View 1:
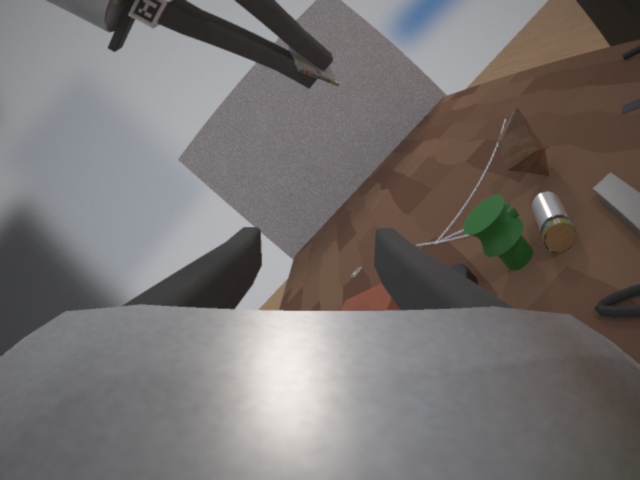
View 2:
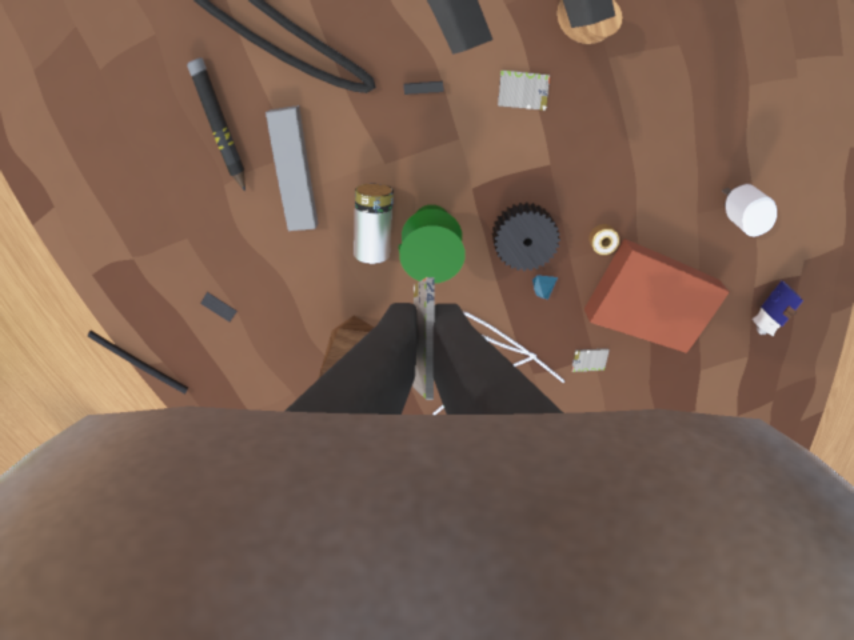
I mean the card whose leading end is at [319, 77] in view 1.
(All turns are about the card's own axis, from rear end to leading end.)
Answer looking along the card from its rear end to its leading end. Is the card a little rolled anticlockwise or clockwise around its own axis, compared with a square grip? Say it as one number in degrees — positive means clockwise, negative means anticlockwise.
9

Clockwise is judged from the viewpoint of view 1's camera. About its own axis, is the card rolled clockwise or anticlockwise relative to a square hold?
Anticlockwise

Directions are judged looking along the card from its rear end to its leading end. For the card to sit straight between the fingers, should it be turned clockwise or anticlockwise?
Anticlockwise
